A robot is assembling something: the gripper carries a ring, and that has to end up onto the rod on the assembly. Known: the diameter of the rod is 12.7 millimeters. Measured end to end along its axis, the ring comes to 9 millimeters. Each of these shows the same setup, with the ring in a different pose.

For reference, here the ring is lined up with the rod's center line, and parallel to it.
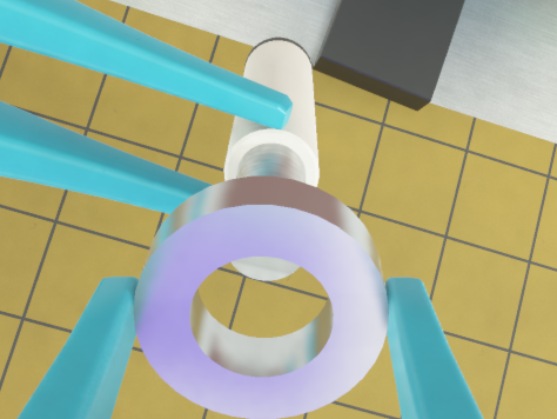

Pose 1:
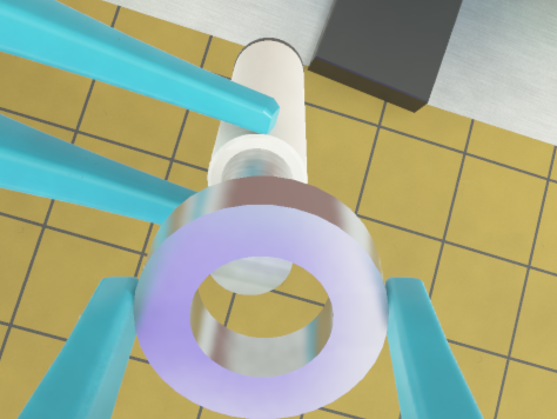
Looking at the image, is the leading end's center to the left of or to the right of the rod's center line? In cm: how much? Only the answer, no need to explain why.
Right, 0.2 cm
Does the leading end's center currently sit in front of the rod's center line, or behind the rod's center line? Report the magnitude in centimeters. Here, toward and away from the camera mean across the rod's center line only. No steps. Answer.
Behind, 0.1 cm
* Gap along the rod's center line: 0.4 cm

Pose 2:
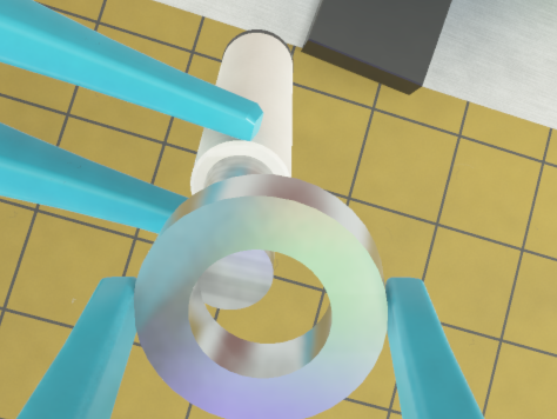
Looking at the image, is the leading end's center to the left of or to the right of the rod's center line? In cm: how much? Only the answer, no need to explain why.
Right, 0.5 cm
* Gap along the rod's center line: 0.3 cm
